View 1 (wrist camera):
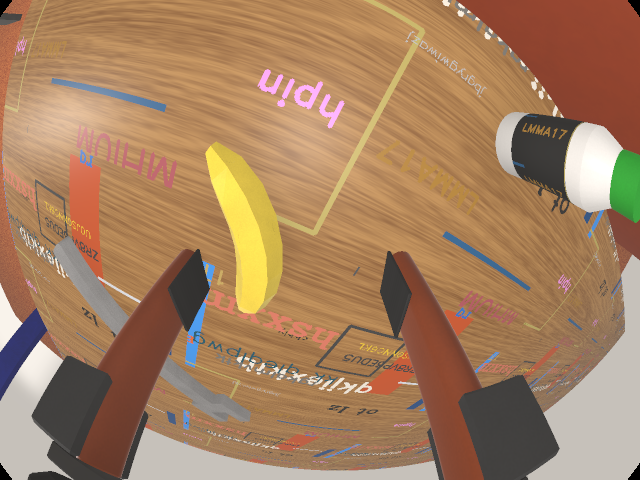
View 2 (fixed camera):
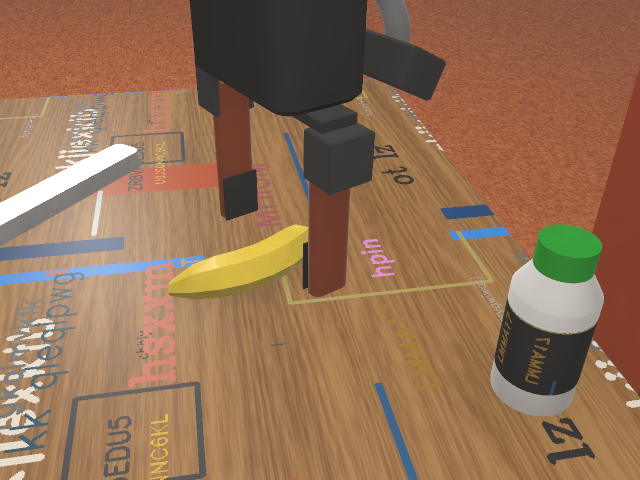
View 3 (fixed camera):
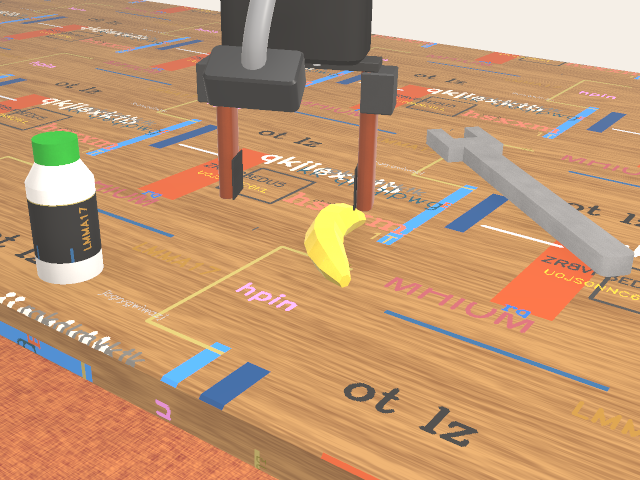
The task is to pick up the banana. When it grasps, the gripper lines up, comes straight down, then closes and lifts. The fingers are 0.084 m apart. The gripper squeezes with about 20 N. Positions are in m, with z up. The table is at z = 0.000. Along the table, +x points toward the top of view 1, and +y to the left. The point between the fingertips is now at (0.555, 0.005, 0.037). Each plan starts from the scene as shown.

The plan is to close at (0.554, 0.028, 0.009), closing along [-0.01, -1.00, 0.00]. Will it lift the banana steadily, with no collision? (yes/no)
yes

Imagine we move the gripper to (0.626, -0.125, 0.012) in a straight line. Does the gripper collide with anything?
Yes.

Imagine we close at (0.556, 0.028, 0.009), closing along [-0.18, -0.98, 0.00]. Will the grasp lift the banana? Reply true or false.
true
